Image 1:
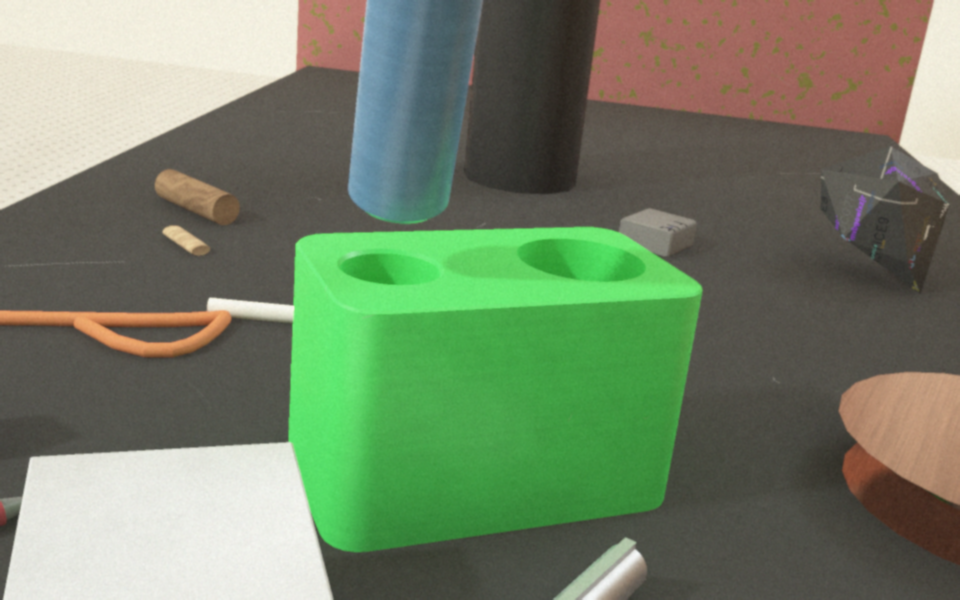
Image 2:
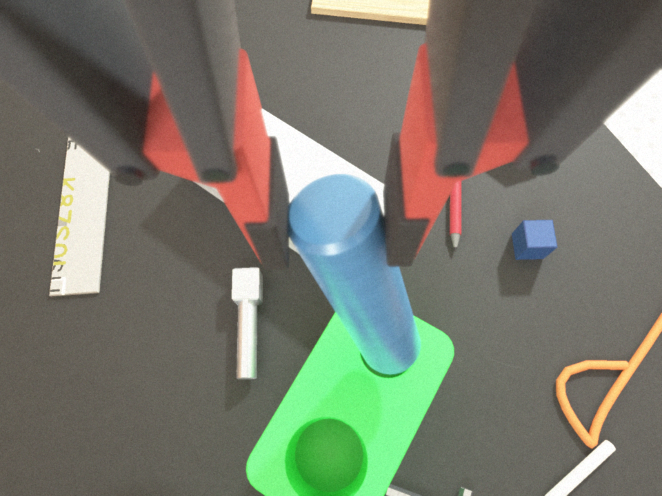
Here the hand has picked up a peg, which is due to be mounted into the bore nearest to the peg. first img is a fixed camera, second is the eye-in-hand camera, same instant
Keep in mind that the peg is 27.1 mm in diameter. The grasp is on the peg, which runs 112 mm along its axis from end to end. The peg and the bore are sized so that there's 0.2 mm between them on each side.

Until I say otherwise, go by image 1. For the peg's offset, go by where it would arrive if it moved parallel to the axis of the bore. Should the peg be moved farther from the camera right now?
No
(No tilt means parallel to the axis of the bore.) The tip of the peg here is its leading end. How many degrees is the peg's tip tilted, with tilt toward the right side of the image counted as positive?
-2.9°
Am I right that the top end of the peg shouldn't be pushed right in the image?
Yes
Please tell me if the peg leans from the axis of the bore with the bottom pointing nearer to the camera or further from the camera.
Further
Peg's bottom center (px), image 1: (398, 198)
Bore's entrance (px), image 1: (390, 266)
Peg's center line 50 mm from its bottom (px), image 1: (421, 25)
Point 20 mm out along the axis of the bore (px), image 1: (395, 195)
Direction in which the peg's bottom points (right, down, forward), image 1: [-0.16, 0.78, 0.61]
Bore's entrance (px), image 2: (387, 349)
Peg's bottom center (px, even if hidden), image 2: (391, 346)
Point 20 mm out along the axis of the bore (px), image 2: (391, 343)
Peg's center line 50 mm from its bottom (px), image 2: (371, 301)
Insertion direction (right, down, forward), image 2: [0.02, 0.33, 0.94]
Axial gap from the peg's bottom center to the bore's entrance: 18.9 mm
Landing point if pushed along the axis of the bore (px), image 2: (387, 352)
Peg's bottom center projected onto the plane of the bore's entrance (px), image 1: (393, 265)
